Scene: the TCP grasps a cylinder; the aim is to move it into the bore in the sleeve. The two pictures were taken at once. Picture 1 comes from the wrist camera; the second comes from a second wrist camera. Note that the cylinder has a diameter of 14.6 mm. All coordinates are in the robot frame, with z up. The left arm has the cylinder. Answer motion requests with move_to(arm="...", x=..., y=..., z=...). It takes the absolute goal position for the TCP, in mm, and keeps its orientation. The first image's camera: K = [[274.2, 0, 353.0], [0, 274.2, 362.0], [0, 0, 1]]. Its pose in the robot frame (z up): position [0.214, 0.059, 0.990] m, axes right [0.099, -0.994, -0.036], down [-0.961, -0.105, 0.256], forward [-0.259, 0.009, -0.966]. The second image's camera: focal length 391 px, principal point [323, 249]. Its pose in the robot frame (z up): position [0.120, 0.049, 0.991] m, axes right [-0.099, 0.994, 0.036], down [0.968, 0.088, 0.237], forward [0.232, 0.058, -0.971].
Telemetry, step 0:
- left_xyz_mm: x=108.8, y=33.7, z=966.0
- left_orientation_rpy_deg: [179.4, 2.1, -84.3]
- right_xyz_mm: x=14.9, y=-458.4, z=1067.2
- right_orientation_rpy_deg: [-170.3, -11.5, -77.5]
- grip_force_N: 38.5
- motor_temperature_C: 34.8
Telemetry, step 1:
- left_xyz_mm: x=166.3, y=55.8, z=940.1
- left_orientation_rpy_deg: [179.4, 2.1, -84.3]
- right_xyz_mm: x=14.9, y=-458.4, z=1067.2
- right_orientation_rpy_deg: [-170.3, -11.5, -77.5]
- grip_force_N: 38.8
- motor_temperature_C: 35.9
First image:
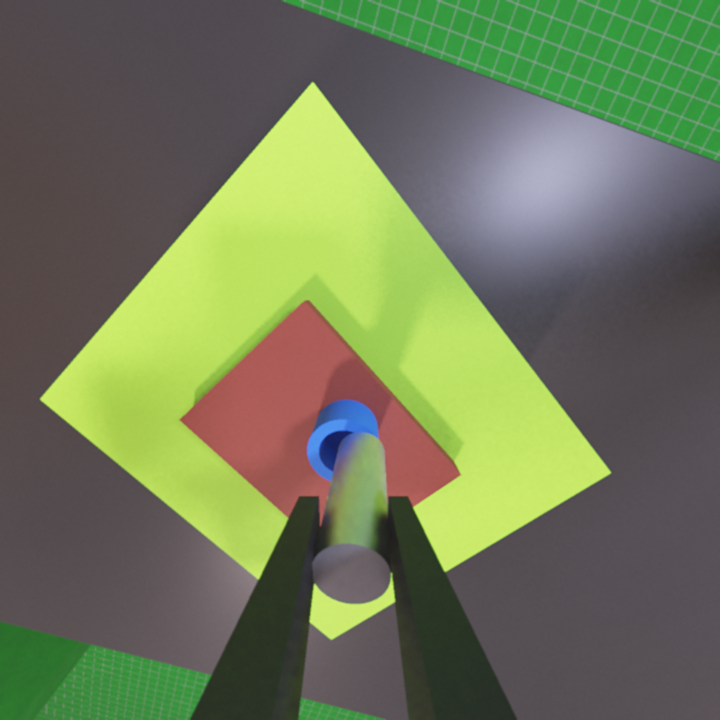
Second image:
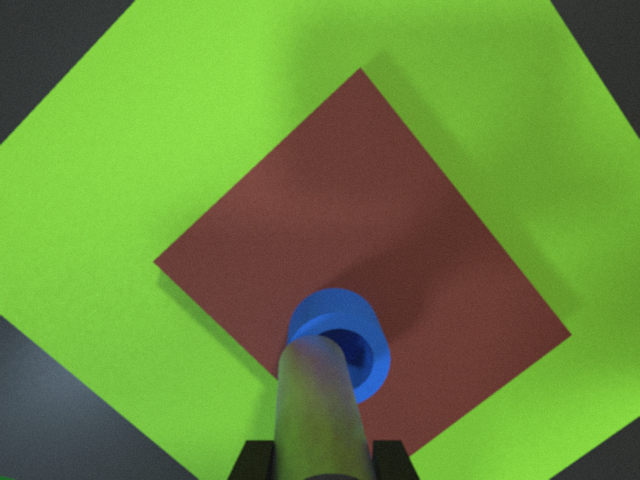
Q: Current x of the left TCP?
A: 166.3 mm
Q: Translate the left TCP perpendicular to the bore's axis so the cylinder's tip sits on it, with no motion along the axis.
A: move_to(arm="left", x=165.2, y=61.4, z=940.1)
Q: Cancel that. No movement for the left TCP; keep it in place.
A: move_to(arm="left", x=166.3, y=55.8, z=940.1)
